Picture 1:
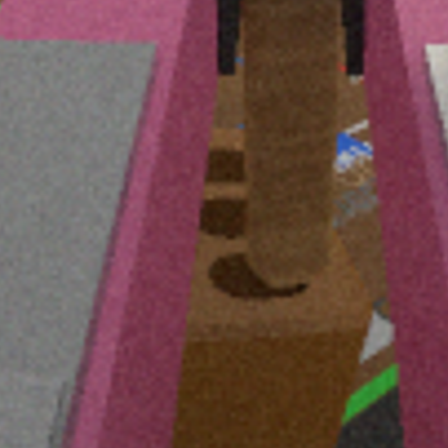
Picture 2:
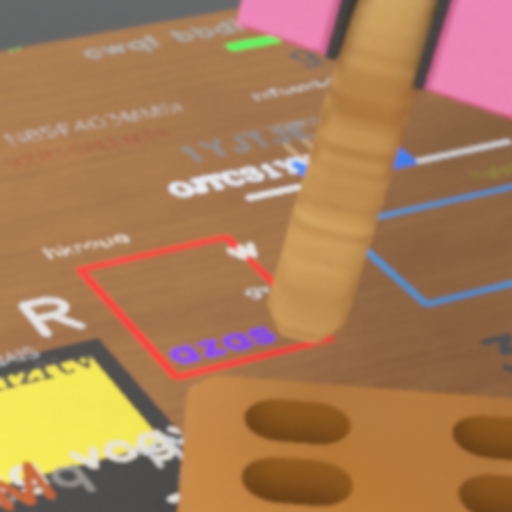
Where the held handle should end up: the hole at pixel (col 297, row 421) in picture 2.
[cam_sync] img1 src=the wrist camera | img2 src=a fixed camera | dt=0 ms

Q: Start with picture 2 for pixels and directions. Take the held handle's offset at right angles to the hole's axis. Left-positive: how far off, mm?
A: 1.0 mm
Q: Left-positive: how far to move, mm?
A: -1.0 mm
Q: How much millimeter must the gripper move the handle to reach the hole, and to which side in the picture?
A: 1.0 mm to the right
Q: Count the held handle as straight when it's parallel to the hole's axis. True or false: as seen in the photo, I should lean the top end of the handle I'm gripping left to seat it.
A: True
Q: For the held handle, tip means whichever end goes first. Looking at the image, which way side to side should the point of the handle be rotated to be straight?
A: Right
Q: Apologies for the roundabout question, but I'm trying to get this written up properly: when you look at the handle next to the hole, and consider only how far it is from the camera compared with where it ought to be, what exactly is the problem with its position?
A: It's too far from the camera
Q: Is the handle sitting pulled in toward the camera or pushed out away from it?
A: Pushed out away from the camera, 10.8 mm.
